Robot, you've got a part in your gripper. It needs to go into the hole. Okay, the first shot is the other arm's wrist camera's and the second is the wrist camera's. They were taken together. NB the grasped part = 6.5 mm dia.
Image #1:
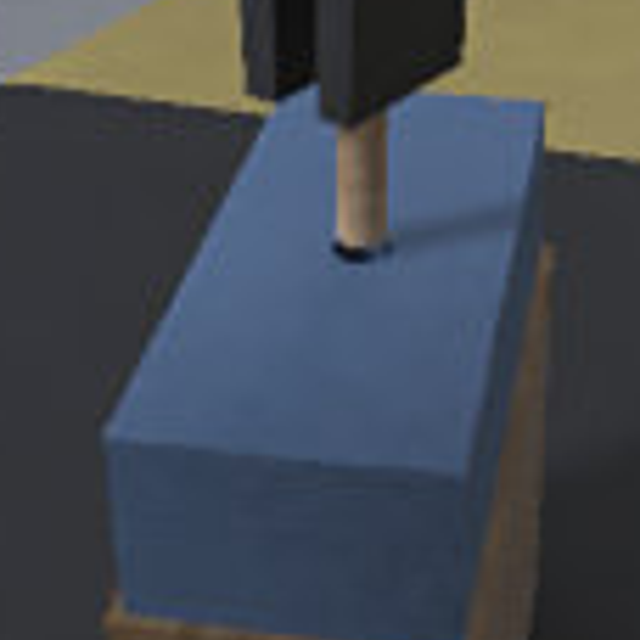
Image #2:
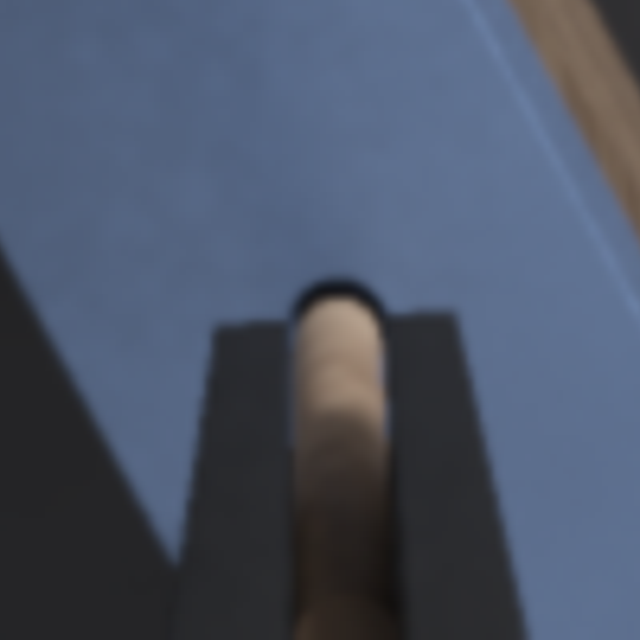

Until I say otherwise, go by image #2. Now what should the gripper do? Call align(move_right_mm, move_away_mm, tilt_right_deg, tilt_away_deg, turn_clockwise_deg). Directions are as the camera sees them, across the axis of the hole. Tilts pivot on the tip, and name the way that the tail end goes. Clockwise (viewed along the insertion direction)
align(0.1, 0.0, 0, 0, 0)
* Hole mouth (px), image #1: (362, 248)
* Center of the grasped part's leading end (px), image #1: (363, 235)
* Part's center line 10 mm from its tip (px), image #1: (362, 167)
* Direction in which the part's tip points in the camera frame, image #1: [-0.01, 0.92, 0.38]
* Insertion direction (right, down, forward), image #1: [-0.02, 0.93, 0.38]
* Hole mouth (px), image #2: (337, 329)
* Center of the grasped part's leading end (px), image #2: (337, 343)
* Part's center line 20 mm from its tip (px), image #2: (341, 488)
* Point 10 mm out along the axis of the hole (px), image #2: (340, 397)
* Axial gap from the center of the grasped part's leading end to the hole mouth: 2.1 mm
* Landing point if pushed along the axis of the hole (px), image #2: (336, 329)
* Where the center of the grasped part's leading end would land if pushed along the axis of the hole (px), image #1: (363, 249)
